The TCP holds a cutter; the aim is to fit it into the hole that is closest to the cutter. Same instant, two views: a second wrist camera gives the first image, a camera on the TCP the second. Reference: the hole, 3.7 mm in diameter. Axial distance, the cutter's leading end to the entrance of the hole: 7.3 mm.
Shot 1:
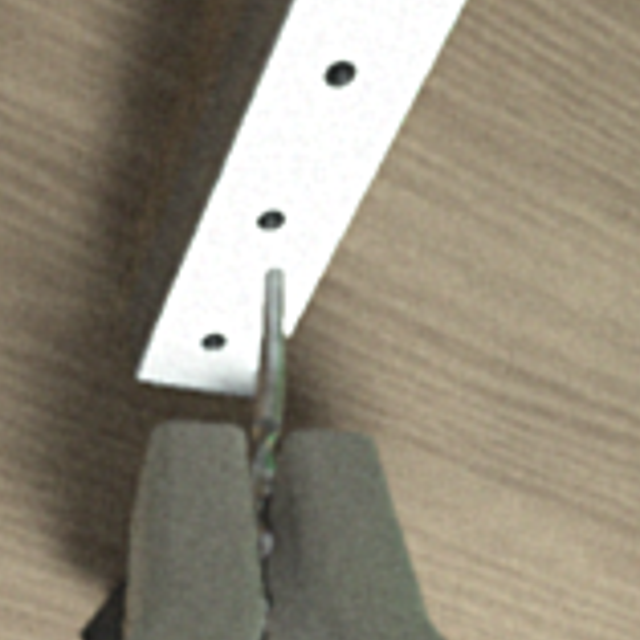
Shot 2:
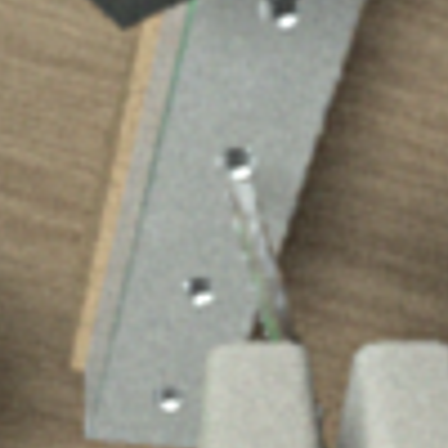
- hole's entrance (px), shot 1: [271, 220]
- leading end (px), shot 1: [275, 273]
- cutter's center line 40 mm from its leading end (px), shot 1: [260, 536]
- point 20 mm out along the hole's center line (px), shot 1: [289, 335]
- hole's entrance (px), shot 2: [236, 161]
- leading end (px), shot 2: [240, 192]
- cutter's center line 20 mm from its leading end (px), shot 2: [279, 320]
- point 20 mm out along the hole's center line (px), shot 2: [247, 287]
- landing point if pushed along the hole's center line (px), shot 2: [236, 148]
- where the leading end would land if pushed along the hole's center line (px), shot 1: [268, 233]
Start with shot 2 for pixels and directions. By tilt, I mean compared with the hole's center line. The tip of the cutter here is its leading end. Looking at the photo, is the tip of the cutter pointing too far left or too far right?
It's pointing too far left.
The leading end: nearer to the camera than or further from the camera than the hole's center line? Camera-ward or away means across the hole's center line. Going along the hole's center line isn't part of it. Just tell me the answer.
nearer
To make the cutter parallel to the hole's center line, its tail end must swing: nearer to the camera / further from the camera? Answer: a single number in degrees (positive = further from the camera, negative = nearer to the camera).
0
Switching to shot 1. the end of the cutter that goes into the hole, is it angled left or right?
right
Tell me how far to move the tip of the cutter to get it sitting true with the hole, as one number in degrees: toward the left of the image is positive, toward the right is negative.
8°
